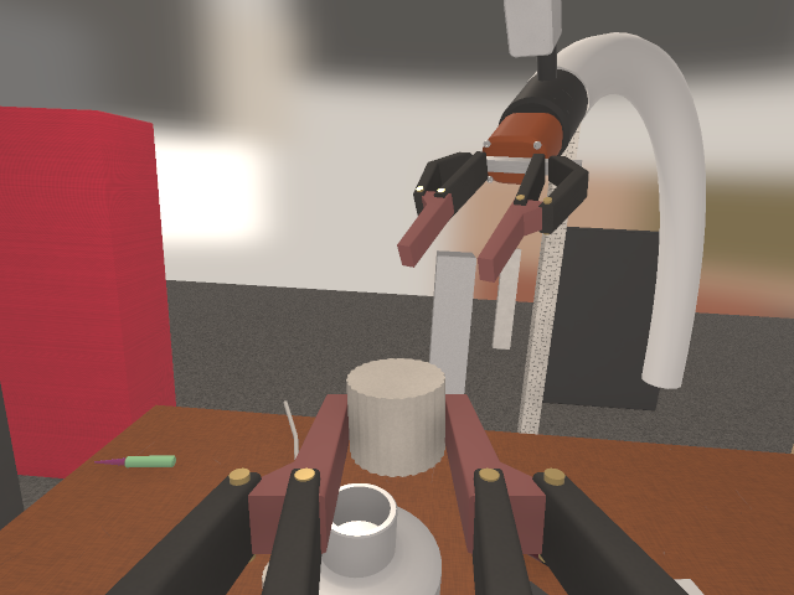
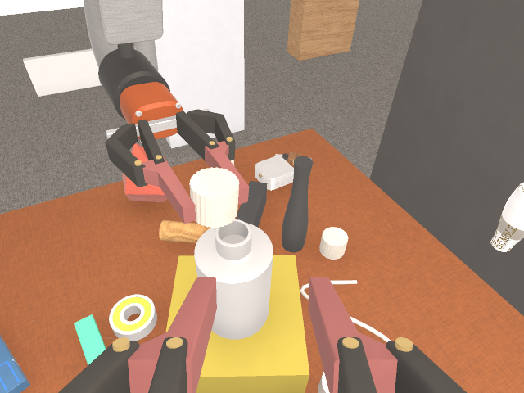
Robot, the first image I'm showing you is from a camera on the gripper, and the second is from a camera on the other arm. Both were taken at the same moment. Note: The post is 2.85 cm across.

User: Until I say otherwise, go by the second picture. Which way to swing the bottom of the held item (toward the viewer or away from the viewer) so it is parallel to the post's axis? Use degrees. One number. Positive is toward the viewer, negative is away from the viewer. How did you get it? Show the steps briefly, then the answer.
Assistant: Bottom at [214, 211]
20 mm back along its center line: [214, 189]
If it were straight, that would be at [212, 190]
The difference has a component of 0.5 px away from the viewer
At about 0.99 px/mm, that's 0.5 / 0.99 = 0.5 mm
Its upper end leans asin(0.5 / 20) = 1° that way, so its bottom points toward the viewer
Answer: -1
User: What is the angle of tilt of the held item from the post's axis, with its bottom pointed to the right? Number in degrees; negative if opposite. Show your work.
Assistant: Bottom at [214, 211]
20 mm back along its center line: [214, 189]
If it were straight, that would be at [212, 190]
The difference has a component of 2.0 px to the right
At about 1.5 px/mm, that's 2.0 / 1.5 = 1.3 mm
Its upper end leans asin(1.3 / 20) = 4° that way, so its bottom points to the left
Answer: -4
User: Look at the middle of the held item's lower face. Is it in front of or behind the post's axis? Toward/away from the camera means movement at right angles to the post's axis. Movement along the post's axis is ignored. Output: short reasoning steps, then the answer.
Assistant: The second picture: bottom at [214, 211], post at [233, 232]
The first picture: bottom at [397, 447], post at [358, 507]
Let g be the gap along the axis, d the offset away from the second picture's camera, and s the offset to the right in the second picture
s ≈ -12.8 mm
In the second picture it looks 15.5 mm out along the axis: 0.66 g + 0.75 d + 0.03 s = 15.5
In the first picture it looks 18.7 mm out along the axis: 0.77 g - 0.56 d + 0.3 s = 18.7
Solving: g = 27.2 mm, d = -2.8 mm
Answer: in front
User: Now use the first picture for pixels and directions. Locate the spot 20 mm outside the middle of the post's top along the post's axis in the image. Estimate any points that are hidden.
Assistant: [360, 459]
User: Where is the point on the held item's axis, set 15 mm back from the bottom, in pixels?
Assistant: [396, 407]
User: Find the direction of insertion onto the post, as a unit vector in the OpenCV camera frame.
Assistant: [-0.05, 0.97, 0.25]
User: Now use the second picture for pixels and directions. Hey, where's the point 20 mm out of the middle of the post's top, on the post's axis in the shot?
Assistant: [232, 213]
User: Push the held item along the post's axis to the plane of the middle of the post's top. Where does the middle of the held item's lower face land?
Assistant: [216, 236]
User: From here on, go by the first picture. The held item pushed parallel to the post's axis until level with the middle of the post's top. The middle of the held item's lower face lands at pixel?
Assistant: [394, 513]
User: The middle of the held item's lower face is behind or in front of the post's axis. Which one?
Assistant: in front
